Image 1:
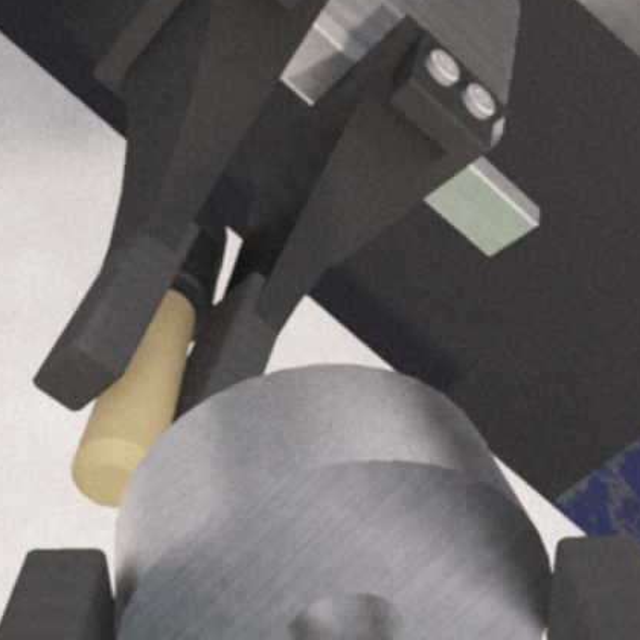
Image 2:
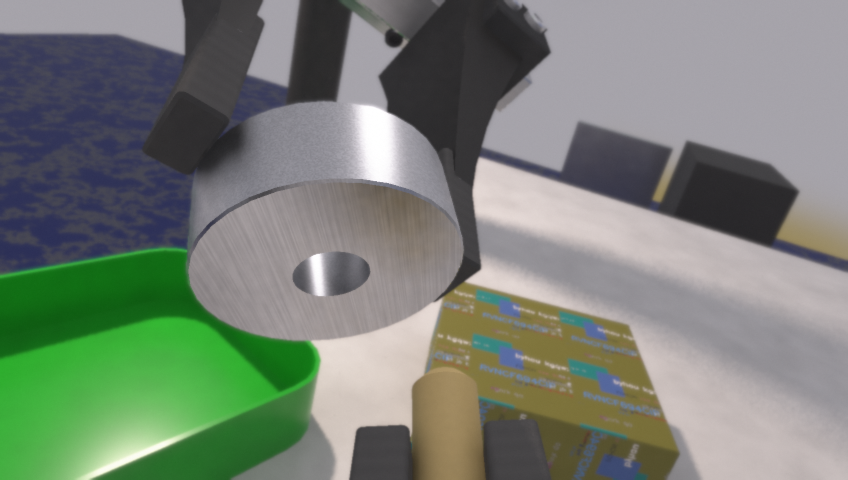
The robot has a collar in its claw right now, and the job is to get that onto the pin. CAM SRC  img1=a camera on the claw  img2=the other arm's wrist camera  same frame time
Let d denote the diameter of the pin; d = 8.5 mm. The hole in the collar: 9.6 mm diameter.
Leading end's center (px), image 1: [309, 524]
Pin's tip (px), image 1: [111, 485]
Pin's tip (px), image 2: [443, 377]
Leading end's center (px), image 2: [331, 275]
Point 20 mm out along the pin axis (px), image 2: [437, 263]
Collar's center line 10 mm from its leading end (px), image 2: [325, 213]
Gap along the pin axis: 7 mm
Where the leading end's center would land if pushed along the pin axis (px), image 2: [326, 321]
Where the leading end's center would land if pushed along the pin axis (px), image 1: [309, 473]
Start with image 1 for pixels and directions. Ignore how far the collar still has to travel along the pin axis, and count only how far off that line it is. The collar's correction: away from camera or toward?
Away from the camera.
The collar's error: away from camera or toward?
Toward the camera.
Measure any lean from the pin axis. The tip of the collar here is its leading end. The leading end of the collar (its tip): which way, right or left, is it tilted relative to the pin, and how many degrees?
Left, 11°
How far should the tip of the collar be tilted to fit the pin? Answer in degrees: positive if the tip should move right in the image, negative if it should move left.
+11°
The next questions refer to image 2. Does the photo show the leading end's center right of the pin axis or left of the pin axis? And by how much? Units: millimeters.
Left, 15 mm
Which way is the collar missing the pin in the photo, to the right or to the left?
It's missing it to the left.
